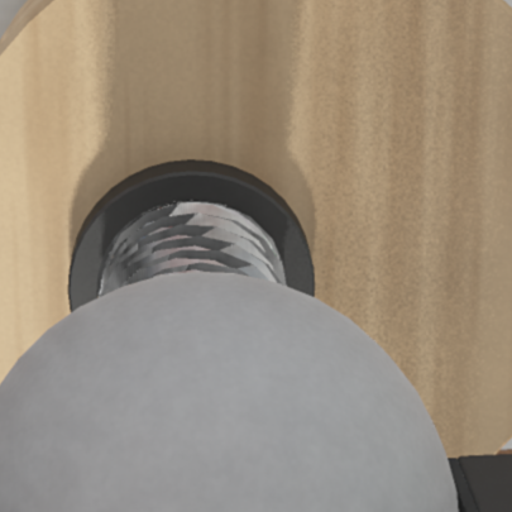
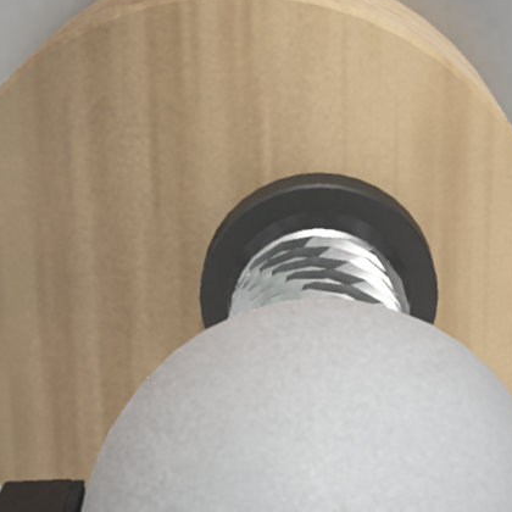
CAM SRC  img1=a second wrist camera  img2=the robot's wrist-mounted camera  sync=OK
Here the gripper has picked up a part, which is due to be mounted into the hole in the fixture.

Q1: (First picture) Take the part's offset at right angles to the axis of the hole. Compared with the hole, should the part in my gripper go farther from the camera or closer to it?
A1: It should go farther from the camera.
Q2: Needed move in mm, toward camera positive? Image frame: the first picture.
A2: -1 mm
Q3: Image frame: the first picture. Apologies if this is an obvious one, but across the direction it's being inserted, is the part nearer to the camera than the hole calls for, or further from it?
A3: nearer
